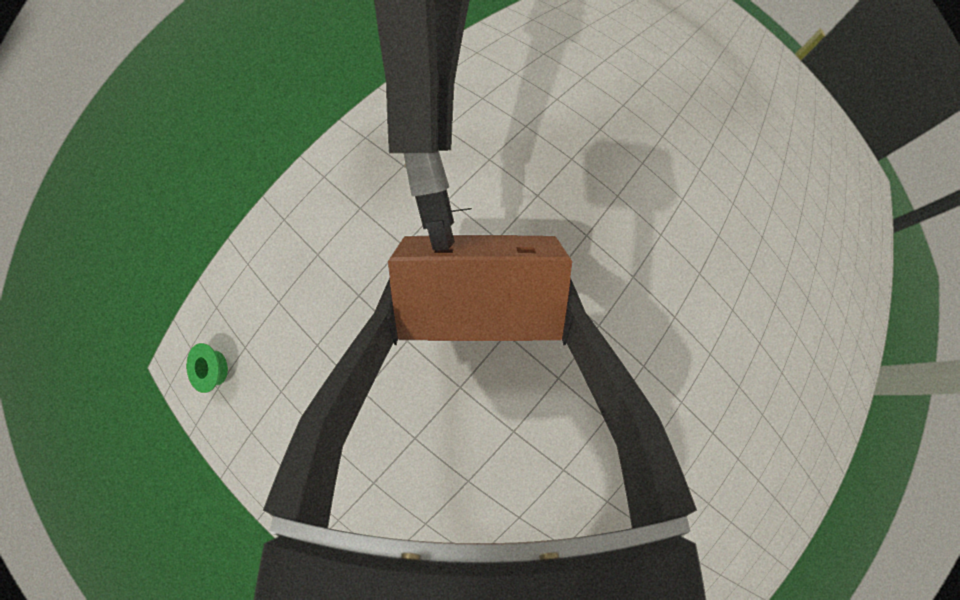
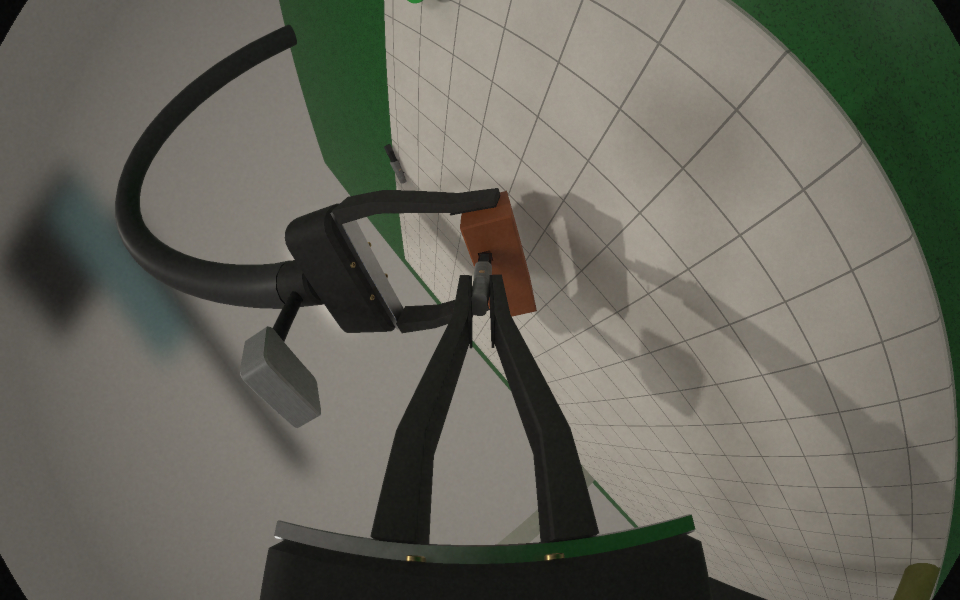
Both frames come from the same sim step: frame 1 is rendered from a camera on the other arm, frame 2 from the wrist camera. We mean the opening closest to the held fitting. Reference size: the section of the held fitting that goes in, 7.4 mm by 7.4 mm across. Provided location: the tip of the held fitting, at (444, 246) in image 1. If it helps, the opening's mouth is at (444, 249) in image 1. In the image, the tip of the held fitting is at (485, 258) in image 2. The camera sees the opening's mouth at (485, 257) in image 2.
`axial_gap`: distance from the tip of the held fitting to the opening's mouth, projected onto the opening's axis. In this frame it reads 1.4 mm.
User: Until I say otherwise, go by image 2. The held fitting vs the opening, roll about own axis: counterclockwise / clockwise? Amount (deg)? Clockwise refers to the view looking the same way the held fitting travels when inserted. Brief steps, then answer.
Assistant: Across its leading end, its midline runs from (479, 258) to (491, 258)
Matched to the opening, that would run from (479, 259) to (491, 256)
So it's rolled about 16° clockwise
Answer: clockwise, 16°
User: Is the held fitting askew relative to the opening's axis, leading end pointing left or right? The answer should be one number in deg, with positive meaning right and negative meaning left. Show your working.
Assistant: Leading end at (485, 258)
50 mm back along its center line: (480, 297)
If it were straight, that would be at (486, 313)
The difference has a component of 6.1 px left
At about 2.1 px/mm, that's 6.1 / 2.1 = 2.9 mm
Its rear end leans asin(2.9 / 50) = 3° that way, so its leading end points right
Answer: 3
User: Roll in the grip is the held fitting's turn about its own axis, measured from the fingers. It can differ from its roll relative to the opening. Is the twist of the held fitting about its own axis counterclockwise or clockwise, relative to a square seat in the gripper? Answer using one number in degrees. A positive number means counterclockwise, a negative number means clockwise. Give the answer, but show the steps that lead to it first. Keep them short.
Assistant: Across its leading end, its midline runs from (479, 258) to (491, 258)
Square in the fingers, that would run from (479, 258) to (491, 258)
So it's rolled about 0°
Answer: 0
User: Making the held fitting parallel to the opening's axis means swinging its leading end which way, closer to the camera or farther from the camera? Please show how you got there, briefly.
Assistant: Leading end at (485, 258)
50 mm back along its center line: (480, 297)
If it were straight, that would be at (486, 313)
The difference has a component of 14.7 px closer to the camera
At about 1.61 px/mm, that's 14.7 / 1.61 = 9.1 mm
Its rear end leans asin(9.1 / 50) = 10° that way, so its leading end points farther from the camera
Answer: closer
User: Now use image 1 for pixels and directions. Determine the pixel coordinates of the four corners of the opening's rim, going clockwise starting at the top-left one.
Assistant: (436, 246), (454, 246), (452, 252), (433, 253)
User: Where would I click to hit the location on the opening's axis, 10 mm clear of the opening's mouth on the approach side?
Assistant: (443, 227)
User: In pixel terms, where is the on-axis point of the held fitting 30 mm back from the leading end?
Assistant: (427, 177)
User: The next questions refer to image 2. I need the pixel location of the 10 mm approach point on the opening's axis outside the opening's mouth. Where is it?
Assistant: (485, 266)
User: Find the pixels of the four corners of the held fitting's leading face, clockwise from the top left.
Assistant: (479, 252), (491, 252), (491, 264), (479, 263)
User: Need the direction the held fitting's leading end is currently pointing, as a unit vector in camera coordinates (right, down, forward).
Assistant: [0.06, -0.48, 0.88]
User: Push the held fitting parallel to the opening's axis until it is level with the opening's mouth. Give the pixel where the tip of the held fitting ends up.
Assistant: (485, 257)
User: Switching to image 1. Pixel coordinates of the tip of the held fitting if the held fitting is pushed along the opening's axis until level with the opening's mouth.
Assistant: (444, 249)
